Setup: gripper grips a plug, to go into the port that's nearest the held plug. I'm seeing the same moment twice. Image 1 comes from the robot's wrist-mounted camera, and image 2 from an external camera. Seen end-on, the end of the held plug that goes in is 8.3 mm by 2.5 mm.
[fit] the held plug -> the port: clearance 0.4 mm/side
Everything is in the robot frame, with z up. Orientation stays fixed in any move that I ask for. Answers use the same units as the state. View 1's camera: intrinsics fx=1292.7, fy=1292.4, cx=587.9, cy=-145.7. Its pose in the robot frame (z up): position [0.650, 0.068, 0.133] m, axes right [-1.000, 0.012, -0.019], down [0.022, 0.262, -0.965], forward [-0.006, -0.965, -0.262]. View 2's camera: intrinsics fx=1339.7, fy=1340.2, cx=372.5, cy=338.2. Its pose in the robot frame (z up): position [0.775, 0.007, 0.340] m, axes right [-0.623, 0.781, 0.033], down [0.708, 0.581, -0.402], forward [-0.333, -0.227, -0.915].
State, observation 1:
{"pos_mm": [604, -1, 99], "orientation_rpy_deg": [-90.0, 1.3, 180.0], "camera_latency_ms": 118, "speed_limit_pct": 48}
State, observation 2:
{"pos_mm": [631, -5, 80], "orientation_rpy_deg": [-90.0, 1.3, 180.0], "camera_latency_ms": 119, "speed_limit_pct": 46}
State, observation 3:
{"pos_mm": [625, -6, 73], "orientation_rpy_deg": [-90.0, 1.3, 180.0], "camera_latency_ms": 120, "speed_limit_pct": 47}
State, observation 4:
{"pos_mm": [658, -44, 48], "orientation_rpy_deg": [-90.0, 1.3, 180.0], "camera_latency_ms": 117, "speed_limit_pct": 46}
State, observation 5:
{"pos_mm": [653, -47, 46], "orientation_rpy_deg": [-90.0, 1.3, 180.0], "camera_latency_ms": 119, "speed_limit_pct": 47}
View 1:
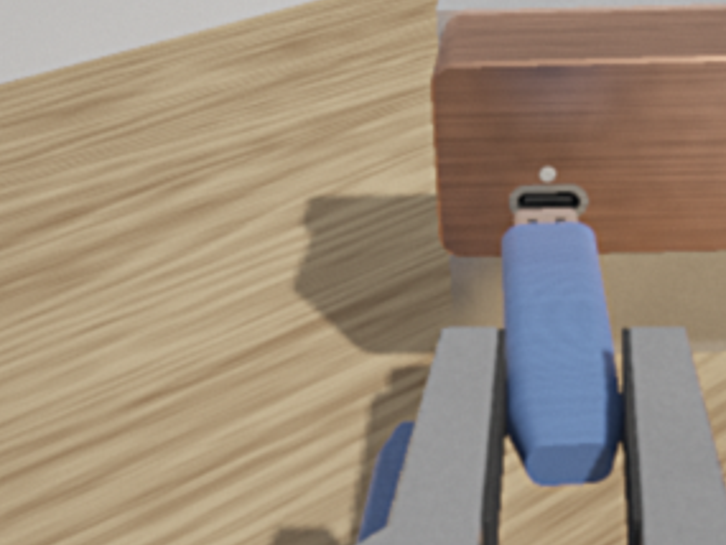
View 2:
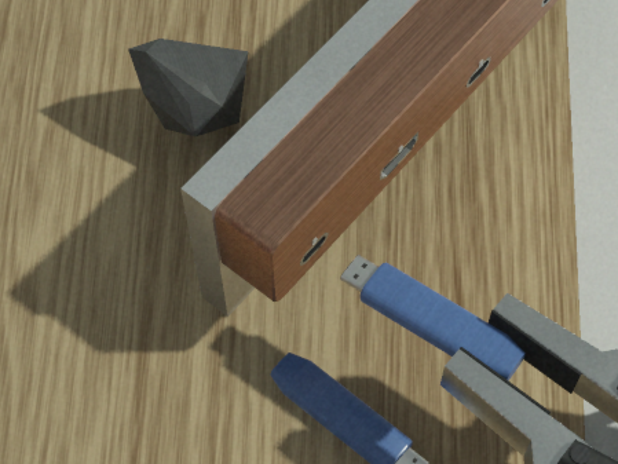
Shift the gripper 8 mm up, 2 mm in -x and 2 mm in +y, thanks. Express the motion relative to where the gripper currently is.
[-2, 2, 8]
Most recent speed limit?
47%
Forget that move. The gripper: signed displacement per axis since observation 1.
[49, -46, -53]
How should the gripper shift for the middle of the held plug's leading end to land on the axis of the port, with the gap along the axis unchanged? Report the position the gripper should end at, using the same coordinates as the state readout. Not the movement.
[653, -47, 42]
